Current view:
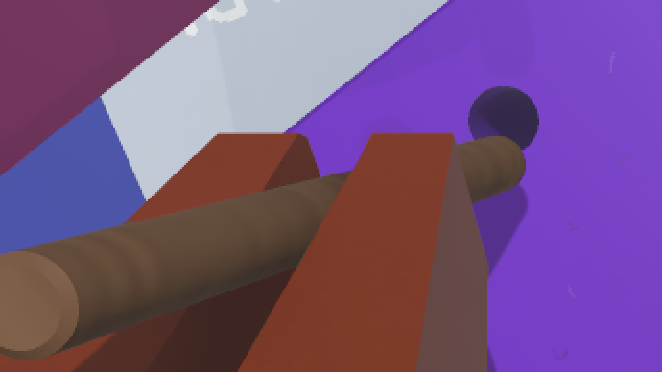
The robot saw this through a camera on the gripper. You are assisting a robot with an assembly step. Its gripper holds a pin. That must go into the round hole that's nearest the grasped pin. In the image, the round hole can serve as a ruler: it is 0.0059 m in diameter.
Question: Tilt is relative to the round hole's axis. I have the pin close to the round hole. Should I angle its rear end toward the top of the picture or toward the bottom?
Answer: Top
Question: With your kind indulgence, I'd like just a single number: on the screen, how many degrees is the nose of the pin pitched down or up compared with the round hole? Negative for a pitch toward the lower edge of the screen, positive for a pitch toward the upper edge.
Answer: +5°
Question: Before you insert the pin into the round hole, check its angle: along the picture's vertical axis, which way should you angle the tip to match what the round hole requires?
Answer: Down
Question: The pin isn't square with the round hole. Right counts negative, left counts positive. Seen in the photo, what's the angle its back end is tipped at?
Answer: 3°
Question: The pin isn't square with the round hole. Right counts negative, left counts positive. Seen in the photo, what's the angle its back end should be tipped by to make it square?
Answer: -3°
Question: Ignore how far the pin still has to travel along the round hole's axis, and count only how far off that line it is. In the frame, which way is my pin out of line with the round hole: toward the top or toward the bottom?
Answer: bottom
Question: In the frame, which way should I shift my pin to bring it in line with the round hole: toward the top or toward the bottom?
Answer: top
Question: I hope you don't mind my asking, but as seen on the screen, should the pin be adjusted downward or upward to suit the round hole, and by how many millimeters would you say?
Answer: Upward, 3.6 mm
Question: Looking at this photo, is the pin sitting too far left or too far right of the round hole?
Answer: It's sitting too far right.
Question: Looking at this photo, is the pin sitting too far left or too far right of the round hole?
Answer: It's sitting too far right.
